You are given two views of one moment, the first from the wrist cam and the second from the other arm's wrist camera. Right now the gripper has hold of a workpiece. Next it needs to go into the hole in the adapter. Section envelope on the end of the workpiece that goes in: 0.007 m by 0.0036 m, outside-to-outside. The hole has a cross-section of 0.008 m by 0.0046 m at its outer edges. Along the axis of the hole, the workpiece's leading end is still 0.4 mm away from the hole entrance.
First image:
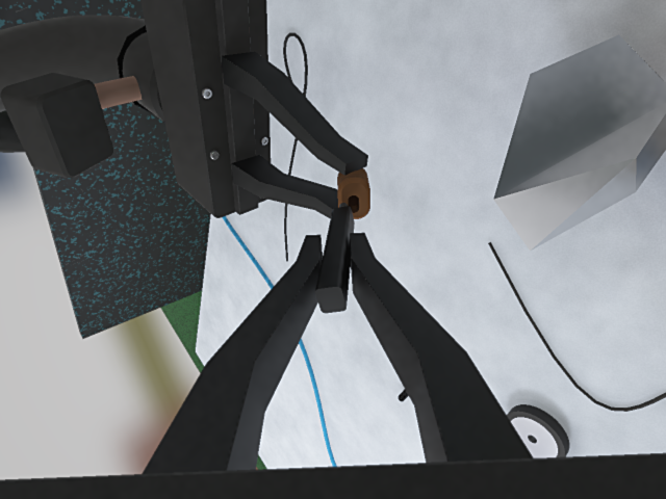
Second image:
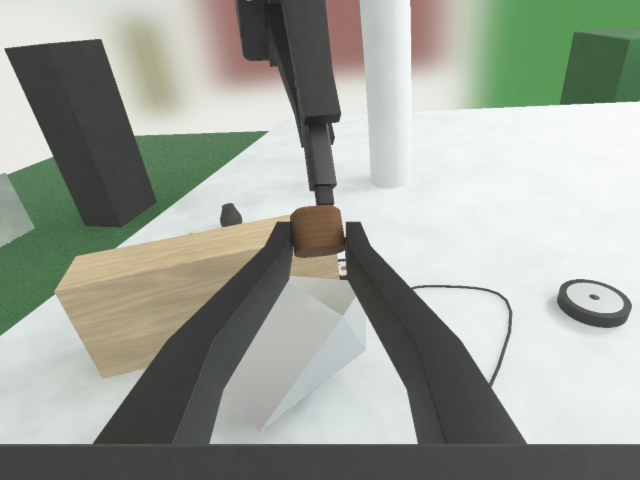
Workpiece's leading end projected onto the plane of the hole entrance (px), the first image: (344, 209)
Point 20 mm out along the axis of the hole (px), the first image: (356, 227)
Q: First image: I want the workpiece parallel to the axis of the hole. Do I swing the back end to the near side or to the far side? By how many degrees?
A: Far side, 1°
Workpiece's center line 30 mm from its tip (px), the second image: (315, 130)
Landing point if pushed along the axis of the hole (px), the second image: (325, 205)
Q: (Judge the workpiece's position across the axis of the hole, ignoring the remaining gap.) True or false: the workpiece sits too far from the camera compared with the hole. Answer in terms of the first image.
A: True
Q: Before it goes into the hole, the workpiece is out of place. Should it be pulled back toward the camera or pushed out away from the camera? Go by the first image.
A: Pulled back
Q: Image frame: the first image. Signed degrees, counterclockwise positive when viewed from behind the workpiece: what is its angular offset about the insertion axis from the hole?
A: +10
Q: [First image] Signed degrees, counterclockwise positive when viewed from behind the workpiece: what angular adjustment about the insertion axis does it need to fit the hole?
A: -10
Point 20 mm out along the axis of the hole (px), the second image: (311, 163)
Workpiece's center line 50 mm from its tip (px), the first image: (333, 282)
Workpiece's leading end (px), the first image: (344, 209)
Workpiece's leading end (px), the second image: (325, 204)
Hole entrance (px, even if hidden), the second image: (318, 210)
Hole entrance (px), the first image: (353, 204)
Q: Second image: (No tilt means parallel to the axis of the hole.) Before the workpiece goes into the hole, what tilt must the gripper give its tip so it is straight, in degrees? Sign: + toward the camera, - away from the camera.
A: +5°
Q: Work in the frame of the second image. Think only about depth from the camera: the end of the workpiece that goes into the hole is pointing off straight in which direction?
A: Away from the camera
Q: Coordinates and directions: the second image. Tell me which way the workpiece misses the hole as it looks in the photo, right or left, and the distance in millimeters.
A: Right, 2.9 millimeters
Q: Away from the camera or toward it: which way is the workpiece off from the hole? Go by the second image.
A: toward
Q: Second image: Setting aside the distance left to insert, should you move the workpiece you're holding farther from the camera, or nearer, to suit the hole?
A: Farther
